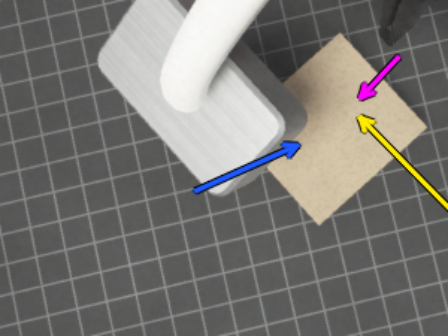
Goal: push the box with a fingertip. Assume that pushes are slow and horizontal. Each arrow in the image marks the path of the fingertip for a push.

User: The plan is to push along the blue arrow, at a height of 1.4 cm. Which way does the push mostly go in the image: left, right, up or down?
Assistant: right

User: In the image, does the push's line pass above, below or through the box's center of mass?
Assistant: Through it

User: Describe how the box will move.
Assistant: It slides along with almost no turn.
